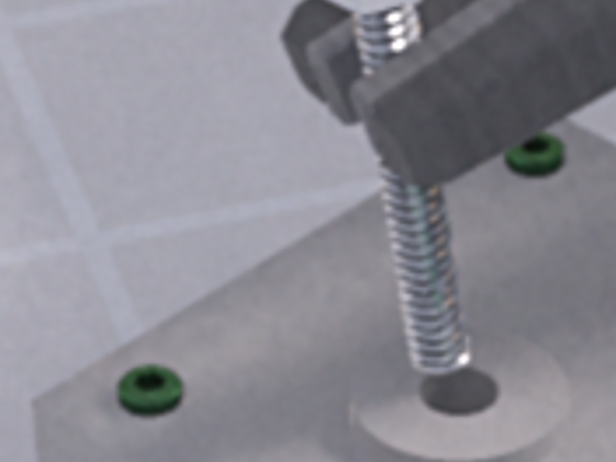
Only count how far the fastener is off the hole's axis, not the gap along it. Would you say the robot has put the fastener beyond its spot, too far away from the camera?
Yes
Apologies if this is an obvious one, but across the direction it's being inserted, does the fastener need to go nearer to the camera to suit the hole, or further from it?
nearer
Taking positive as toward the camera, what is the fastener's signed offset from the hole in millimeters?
-1.8 mm
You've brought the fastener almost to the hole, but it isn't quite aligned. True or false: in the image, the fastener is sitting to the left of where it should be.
True
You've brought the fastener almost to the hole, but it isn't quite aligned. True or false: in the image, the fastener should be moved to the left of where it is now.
False
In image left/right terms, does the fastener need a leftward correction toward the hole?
No
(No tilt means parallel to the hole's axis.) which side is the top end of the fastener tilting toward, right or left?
left
